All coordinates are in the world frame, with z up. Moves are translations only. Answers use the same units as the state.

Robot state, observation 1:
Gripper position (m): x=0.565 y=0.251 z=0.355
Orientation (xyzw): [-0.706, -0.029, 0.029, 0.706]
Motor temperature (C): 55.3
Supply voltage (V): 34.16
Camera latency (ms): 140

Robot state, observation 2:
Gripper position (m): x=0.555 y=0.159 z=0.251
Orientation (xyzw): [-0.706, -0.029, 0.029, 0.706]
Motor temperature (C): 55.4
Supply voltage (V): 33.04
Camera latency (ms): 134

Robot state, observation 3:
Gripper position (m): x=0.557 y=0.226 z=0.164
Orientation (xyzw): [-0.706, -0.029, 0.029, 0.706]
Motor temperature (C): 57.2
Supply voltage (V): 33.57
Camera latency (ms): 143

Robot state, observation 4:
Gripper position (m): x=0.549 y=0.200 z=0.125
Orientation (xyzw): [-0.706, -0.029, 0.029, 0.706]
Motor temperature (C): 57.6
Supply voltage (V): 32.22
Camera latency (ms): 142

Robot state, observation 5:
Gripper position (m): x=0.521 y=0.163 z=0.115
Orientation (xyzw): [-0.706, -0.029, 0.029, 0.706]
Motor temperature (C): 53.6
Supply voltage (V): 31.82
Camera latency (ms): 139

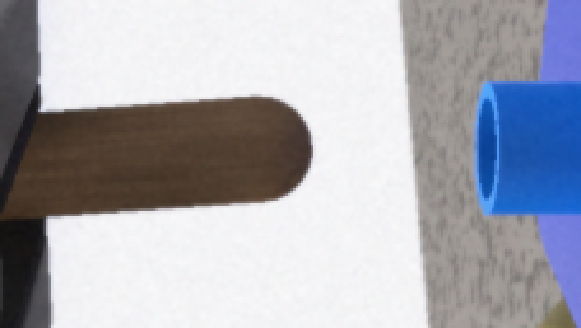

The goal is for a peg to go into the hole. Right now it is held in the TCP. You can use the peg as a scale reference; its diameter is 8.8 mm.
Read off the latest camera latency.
139 ms
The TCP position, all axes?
x=0.521 y=0.163 z=0.115
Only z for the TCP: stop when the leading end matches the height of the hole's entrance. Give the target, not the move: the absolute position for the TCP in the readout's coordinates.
x=0.521 y=0.163 z=0.099
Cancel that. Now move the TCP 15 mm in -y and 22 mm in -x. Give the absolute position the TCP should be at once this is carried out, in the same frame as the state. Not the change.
x=0.499 y=0.148 z=0.115
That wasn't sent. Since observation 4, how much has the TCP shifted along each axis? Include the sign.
x=-0.028 y=-0.037 z=-0.010
